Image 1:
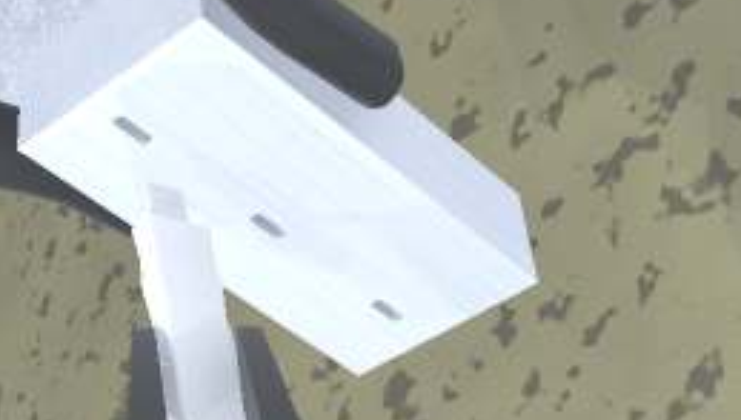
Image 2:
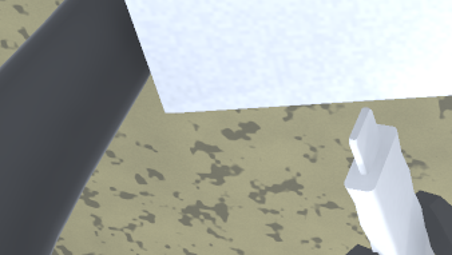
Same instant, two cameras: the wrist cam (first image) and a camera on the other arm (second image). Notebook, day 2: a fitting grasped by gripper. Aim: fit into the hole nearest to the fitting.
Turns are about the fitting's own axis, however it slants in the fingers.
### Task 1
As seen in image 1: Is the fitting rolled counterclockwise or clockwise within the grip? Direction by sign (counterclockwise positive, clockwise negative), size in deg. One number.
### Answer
-27.5
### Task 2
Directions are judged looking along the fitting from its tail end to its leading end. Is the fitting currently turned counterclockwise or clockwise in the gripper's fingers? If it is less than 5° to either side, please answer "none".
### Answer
clockwise
